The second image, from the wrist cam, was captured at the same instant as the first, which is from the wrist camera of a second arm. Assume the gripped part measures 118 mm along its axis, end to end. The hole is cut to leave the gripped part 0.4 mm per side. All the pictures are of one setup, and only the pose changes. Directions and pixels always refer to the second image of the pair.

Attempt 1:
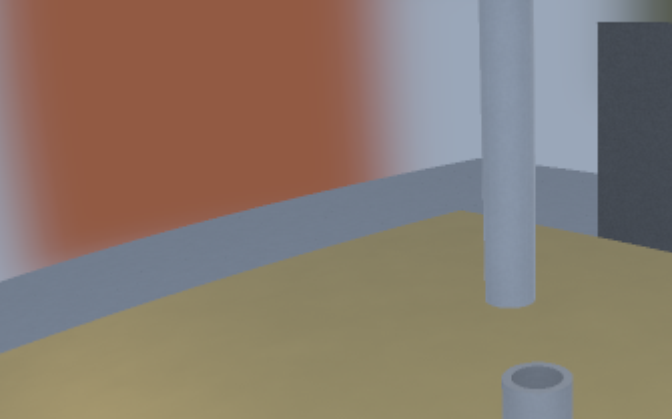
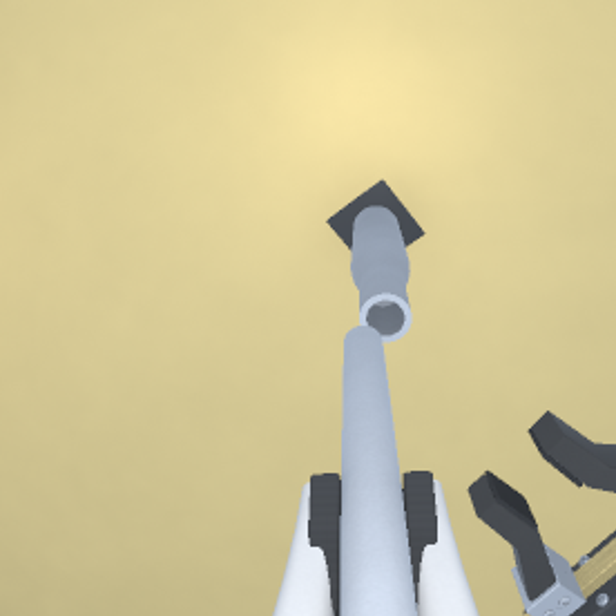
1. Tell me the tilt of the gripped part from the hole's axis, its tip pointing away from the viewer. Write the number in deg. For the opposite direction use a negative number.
0.0
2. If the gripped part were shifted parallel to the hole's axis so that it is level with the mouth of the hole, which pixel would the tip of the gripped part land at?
(363, 323)

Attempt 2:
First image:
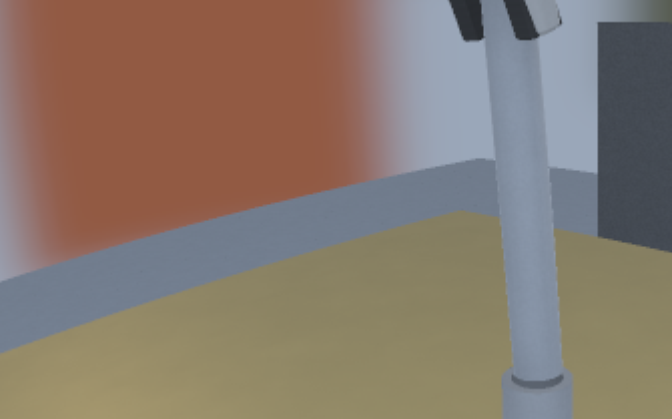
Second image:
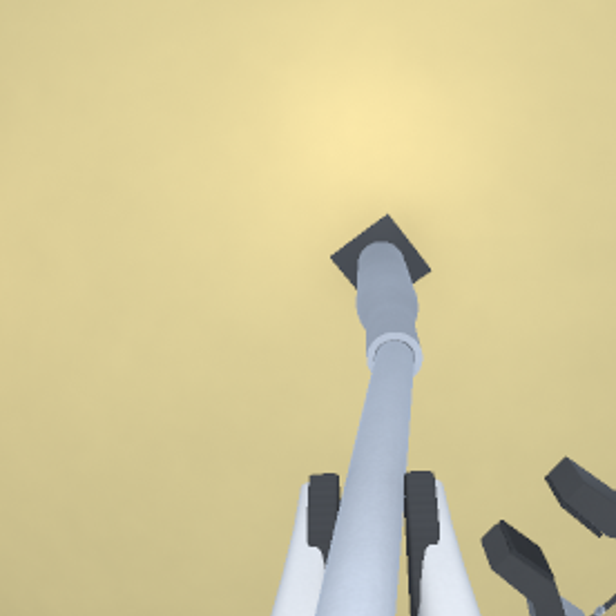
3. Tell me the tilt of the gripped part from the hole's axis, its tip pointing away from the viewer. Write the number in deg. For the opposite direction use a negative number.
0.8
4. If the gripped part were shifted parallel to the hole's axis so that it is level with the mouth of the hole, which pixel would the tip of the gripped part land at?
(394, 357)

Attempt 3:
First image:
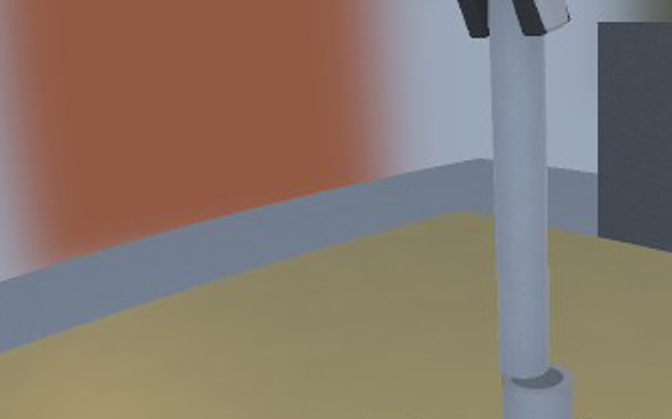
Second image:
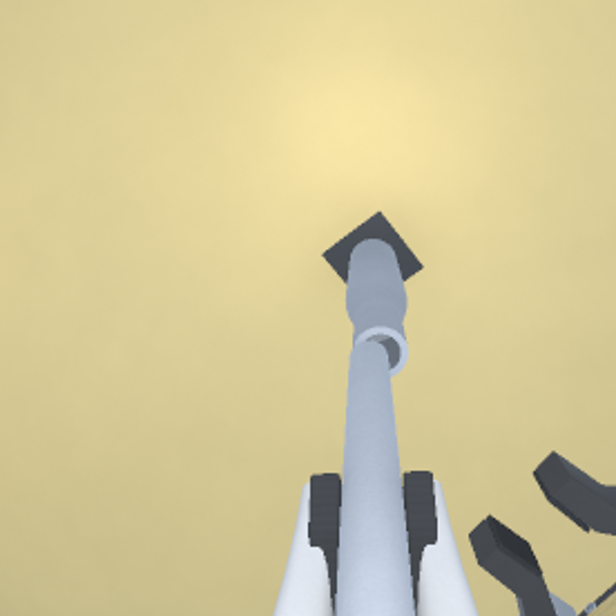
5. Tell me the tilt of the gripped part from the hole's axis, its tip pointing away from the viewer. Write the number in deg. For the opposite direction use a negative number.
0.0
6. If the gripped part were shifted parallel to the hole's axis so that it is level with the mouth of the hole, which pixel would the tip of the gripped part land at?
(368, 356)
